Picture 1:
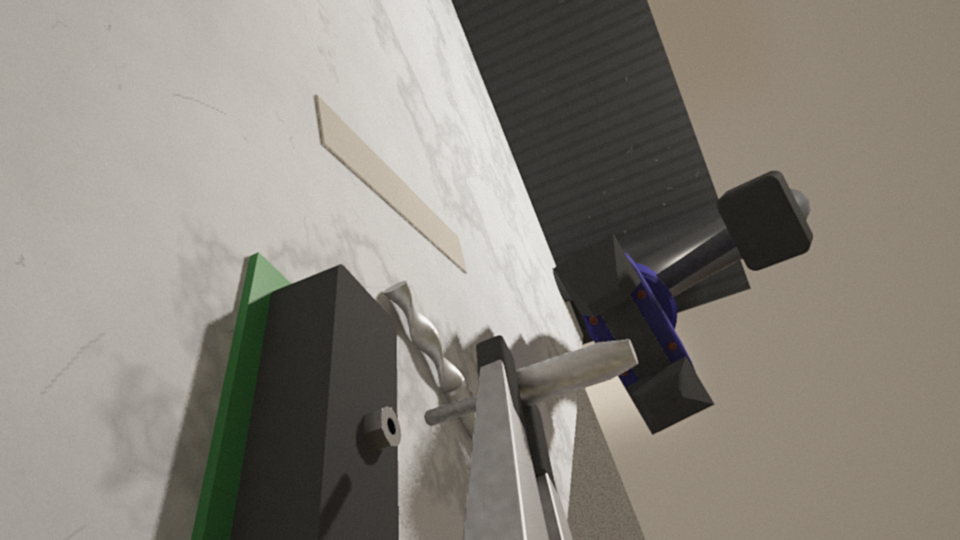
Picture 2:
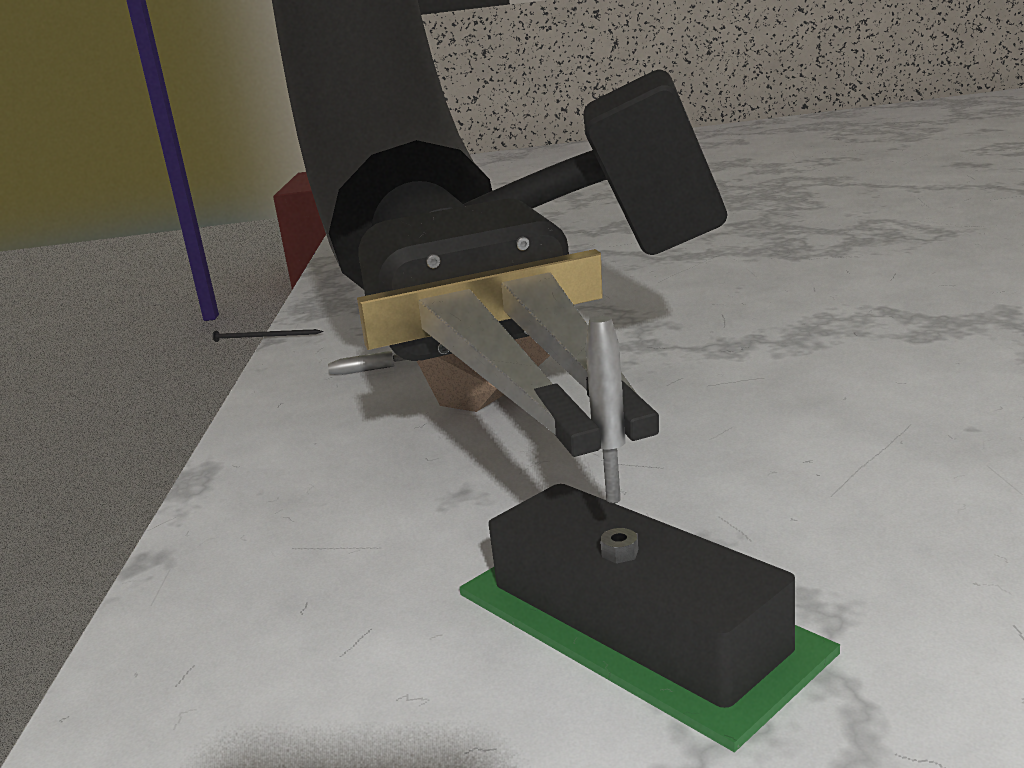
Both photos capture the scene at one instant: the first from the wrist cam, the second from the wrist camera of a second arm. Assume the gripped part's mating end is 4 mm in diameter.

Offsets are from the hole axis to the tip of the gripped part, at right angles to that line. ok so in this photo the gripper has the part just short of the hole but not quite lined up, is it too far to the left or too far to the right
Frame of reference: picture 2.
too far to the left
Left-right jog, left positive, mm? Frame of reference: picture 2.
-0.7 mm
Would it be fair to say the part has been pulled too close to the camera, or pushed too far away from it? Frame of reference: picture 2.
pushed
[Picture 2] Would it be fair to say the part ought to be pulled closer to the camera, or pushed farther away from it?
pulled
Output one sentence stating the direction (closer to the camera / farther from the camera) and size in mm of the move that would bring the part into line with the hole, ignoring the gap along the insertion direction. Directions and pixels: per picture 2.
Move it 2.0 mm closer to the camera.
